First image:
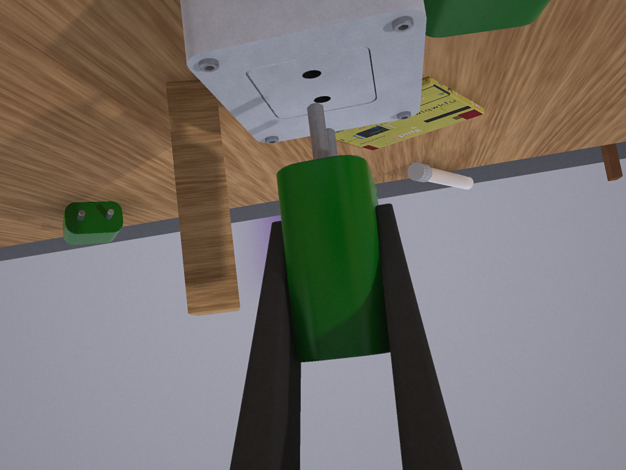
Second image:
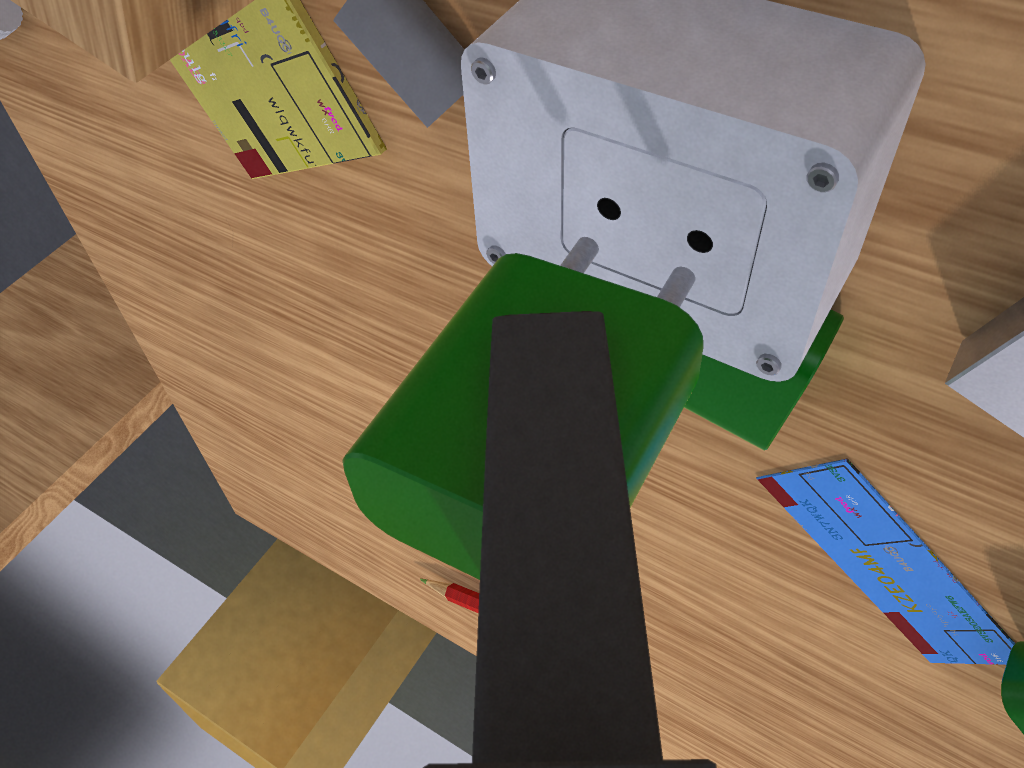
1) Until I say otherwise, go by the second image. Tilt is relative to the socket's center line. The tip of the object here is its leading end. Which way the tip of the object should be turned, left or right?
It should be turned to the right.
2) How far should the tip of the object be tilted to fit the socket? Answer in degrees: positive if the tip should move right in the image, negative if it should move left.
+3°
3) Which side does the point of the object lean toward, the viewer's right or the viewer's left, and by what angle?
The viewer's left, 3°
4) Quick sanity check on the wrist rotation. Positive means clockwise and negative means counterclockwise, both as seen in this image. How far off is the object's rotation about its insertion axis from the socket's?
-2°
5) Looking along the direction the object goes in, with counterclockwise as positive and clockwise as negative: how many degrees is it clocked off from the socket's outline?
2°
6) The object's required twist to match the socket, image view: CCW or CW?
CW
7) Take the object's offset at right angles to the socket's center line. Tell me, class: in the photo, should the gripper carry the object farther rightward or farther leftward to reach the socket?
It should carry it farther leftward.
